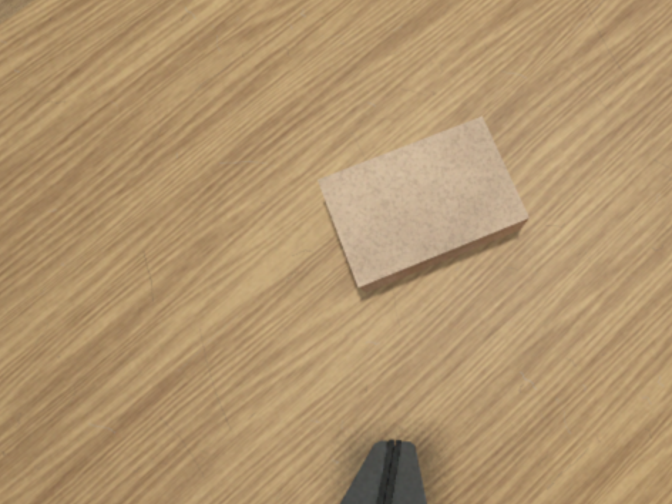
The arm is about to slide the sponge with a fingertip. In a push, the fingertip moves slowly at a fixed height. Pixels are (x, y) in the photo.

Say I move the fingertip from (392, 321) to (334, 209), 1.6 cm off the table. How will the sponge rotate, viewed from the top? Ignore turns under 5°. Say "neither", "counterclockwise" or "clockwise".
clockwise
